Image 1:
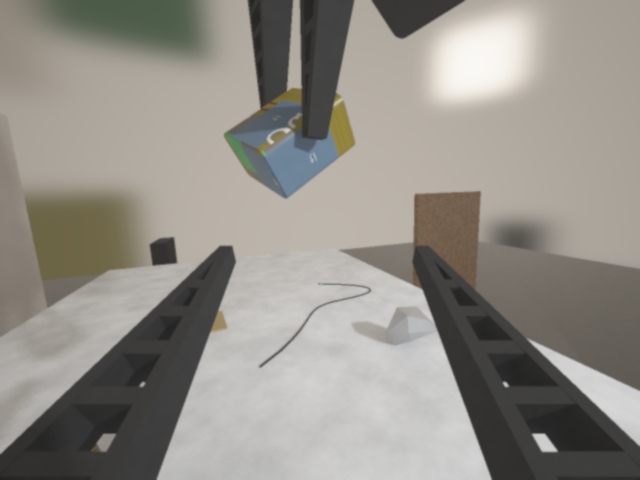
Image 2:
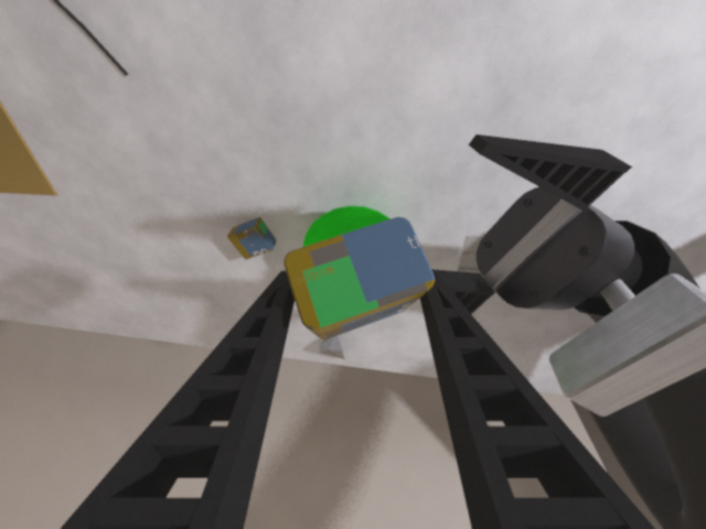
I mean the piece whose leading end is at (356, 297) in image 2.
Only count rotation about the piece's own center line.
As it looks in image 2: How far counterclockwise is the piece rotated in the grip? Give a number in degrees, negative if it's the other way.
+20
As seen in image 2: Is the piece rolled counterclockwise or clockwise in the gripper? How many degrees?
20° counterclockwise
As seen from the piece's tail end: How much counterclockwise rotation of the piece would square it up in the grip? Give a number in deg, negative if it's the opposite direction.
-20
